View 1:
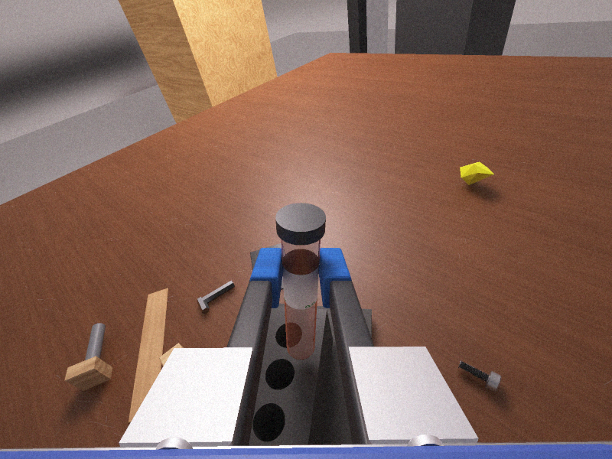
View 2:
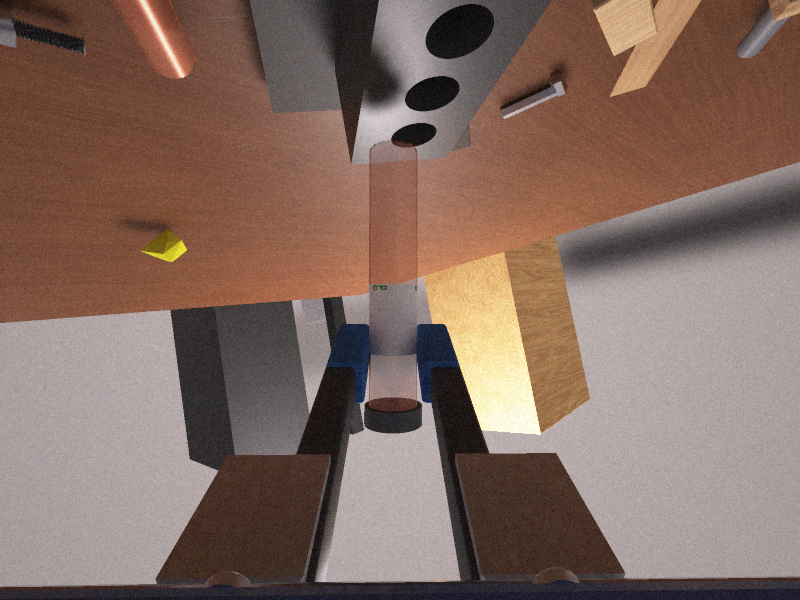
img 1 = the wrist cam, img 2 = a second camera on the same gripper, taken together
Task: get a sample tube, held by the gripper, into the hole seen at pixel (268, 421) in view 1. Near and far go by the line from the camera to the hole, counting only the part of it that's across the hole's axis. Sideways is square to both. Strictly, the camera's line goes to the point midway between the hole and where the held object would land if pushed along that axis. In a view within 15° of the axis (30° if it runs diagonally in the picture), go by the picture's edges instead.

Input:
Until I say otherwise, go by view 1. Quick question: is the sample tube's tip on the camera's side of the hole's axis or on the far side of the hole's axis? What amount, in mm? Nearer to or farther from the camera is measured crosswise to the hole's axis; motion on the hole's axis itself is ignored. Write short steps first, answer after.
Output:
View 1: leading end at [300, 347], hole at [268, 421]
View 2: leading end at [393, 149], hole at [459, 33]
Let g be the gap along the axis, d the offset away from view 1's camera, and s the offset to the right in view 1
s ≈ 32.7 mm
In view 1 it looks 12.6 mm out along the axis: 0.36 g + 0.9 d - 0.24 s = 12.6
In view 2 it looks 23.6 mm out along the axis: 0.8 g + 0.58 d + 0.14 s = 23.6
Solving: g = 10.3 mm, d = 18.6 mm
So: far side, 18.6 mm
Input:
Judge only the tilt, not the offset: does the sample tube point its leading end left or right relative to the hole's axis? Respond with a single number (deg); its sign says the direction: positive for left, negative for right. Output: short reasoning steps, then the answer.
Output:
Leading end at [300, 347]
50 mm back along its center line: [300, 287]
If it were straight, that would be at [281, 296]
The difference has a component of 20.7 px right
At about 2.19 px/mm, that's 20.7 / 2.19 = 9.5 mm
Its back end leans asin(9.5 / 50) = 11° that way, so its leading end points left
So: 11
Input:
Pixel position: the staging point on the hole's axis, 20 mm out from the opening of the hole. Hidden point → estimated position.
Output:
[258, 409]
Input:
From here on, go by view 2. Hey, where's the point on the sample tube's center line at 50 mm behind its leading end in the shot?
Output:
[393, 301]
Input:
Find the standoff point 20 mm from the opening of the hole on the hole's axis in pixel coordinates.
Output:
[474, 110]
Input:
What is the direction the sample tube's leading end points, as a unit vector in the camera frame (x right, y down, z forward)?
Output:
[0.00, -1.00, 0.00]
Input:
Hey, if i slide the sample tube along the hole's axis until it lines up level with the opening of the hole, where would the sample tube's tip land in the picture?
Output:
[387, 119]
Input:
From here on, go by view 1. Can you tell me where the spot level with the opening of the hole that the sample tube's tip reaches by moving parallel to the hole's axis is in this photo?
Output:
[303, 355]
